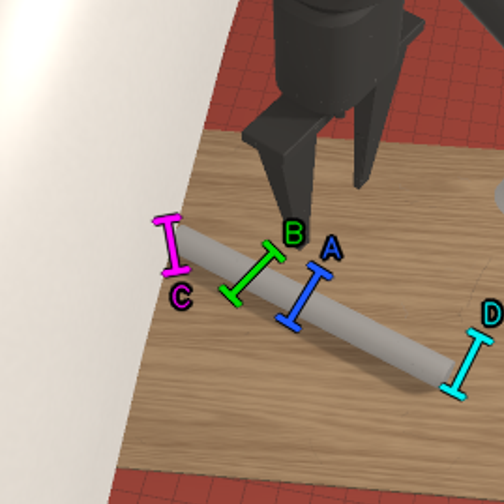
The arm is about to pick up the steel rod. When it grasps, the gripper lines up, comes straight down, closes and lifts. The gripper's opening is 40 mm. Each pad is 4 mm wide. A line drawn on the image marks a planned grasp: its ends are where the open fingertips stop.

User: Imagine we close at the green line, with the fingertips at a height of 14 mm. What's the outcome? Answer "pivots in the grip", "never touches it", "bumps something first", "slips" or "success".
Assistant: slips
